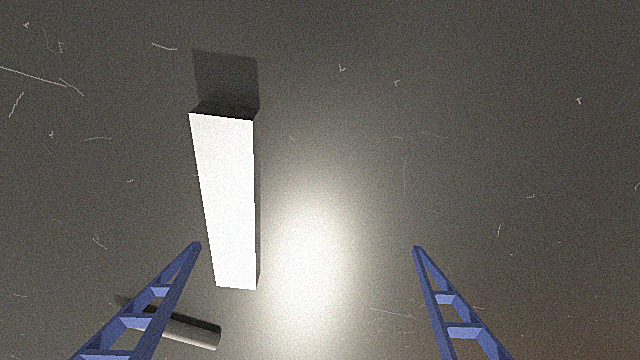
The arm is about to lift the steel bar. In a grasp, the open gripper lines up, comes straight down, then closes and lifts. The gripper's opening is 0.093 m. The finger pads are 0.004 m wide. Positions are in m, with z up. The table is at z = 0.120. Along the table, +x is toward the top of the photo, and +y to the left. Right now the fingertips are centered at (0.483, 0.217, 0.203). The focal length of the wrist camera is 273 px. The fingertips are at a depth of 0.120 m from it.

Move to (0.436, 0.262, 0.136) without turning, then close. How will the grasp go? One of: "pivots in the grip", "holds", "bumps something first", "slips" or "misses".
holds
